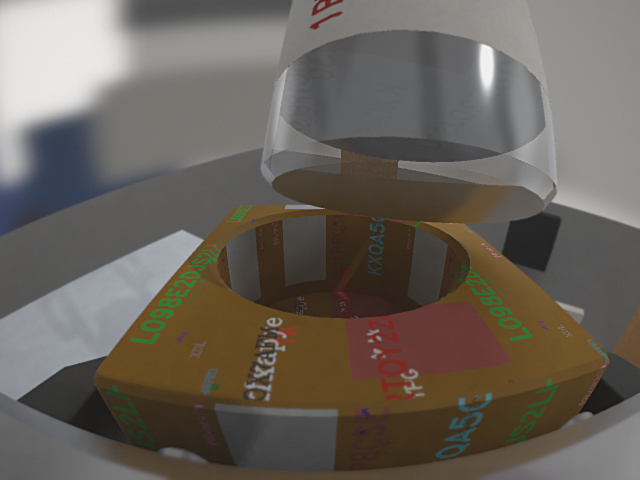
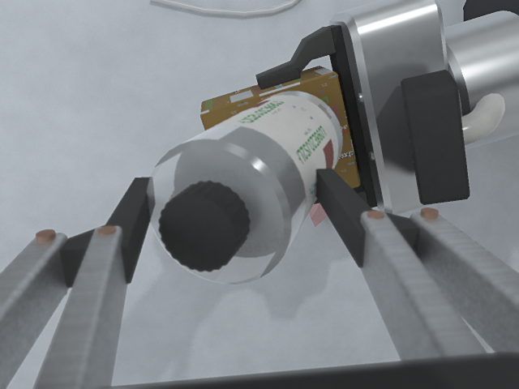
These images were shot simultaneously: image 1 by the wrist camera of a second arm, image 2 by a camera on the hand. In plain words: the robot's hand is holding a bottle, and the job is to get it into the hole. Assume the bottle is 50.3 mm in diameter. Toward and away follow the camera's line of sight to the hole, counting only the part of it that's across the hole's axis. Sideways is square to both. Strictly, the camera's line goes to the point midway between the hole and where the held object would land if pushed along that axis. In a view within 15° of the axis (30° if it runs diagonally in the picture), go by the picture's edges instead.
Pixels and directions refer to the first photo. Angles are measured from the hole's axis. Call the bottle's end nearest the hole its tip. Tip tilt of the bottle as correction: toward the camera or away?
As correction, the tip should be tilted 24.1° away from the camera.
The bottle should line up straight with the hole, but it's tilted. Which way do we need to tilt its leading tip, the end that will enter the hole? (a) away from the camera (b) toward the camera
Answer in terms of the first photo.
a
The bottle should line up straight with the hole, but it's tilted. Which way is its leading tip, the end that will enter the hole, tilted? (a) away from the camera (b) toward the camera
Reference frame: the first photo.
b
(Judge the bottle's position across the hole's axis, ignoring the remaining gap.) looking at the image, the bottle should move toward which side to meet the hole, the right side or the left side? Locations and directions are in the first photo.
the left side
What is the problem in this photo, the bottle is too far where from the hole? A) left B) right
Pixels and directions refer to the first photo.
B
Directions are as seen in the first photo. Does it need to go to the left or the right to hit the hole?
left
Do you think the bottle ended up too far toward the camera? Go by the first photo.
Yes
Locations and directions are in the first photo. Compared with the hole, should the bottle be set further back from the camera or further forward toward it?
Further back
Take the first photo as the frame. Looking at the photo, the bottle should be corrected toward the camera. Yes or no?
No
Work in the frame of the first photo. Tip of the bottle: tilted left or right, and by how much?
Left by 2.4°
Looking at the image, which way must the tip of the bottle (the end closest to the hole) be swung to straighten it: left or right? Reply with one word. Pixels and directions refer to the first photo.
right
